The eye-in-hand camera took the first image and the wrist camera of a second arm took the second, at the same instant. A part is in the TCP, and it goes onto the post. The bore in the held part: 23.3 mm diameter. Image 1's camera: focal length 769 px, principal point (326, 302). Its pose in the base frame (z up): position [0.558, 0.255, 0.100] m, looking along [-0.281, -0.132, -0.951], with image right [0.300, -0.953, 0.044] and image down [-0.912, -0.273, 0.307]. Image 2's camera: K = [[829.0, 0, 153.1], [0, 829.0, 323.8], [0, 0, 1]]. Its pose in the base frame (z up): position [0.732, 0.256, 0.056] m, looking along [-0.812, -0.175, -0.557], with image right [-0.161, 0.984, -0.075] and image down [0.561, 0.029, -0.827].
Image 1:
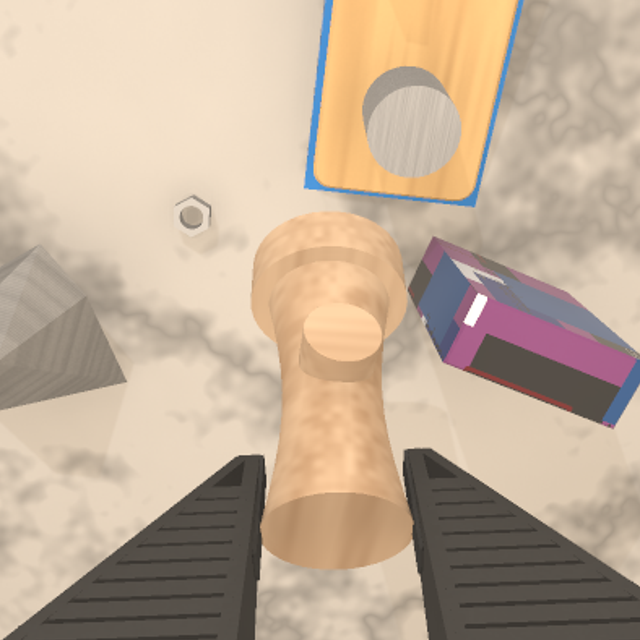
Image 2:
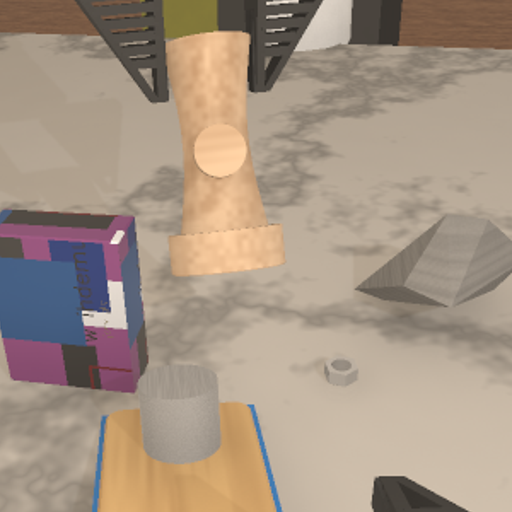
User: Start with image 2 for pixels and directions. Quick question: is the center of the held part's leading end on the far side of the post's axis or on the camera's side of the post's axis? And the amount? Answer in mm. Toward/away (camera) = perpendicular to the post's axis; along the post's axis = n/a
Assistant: Far side, 28.1 mm
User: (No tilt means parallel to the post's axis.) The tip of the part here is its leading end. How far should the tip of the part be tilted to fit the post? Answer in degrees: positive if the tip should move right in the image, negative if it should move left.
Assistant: -3°
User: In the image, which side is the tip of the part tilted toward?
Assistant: Right
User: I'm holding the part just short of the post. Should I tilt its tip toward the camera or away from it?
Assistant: Away from the camera.
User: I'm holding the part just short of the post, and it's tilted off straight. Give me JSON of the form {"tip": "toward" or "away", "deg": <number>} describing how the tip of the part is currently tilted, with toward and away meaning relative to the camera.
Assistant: {"tip": "toward", "deg": 15}
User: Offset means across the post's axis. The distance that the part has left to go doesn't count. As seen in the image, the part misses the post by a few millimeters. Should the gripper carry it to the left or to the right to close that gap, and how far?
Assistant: To the left, 16.8 mm
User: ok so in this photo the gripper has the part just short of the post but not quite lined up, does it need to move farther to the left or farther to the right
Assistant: farther to the left
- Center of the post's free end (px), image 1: (414, 133)
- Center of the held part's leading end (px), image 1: (327, 269)
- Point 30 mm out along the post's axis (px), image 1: (431, 177)
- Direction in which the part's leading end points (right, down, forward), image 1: [-0.02, -0.70, 0.71]
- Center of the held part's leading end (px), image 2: (228, 268)
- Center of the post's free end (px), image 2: (177, 381)
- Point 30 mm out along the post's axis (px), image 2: (169, 280)
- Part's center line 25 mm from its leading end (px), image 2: (219, 185)
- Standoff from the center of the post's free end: 23.0 mm
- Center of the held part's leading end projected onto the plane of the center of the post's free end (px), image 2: (231, 338)
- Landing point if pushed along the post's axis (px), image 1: (326, 228)
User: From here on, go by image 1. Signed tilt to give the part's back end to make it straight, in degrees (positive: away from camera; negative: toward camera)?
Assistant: -15°
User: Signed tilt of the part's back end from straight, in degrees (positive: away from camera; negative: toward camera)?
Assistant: +15°
